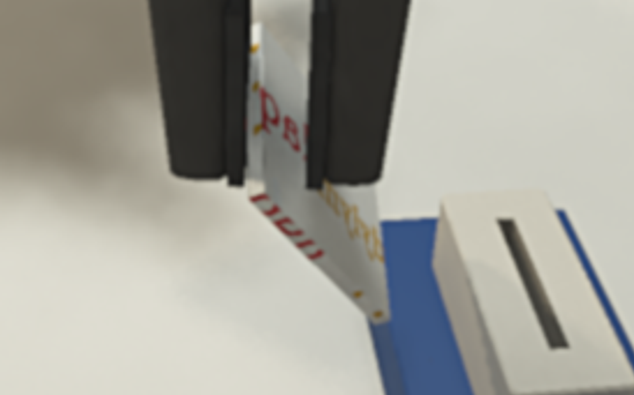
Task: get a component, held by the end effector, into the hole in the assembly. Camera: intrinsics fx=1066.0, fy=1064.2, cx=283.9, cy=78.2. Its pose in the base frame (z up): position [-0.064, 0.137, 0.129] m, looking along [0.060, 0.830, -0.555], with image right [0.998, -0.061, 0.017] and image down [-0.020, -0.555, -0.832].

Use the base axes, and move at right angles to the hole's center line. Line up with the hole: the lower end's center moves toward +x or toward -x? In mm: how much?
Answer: +x, 21 mm

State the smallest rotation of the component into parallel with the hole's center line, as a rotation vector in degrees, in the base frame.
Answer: [-14, 30, 0]

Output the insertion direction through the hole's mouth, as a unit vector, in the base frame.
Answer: [0.00, 0.00, -1.00]

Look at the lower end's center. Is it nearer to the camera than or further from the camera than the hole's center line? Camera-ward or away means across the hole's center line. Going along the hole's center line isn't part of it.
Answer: nearer

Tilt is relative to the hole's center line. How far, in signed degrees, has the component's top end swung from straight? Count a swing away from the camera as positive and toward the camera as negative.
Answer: -23°

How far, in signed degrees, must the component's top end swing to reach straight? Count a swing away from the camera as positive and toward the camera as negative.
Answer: +23°

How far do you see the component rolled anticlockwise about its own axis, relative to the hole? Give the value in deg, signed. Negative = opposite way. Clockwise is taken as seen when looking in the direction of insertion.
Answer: -8

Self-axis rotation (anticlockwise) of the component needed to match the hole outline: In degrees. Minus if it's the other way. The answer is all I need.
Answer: 8

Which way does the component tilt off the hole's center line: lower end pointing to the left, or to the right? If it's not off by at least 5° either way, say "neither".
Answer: right

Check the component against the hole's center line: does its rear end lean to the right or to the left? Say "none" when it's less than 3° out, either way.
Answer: left

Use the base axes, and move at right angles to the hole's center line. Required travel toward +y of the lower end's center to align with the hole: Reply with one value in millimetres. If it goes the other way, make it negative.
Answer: -1
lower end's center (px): (374, 239)
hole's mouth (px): (530, 279)
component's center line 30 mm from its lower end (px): (262, 114)
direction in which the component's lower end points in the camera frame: [0.47, 0.56, 0.68]
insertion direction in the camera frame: [-0.02, 0.83, 0.55]
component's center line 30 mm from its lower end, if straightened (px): (391, 41)
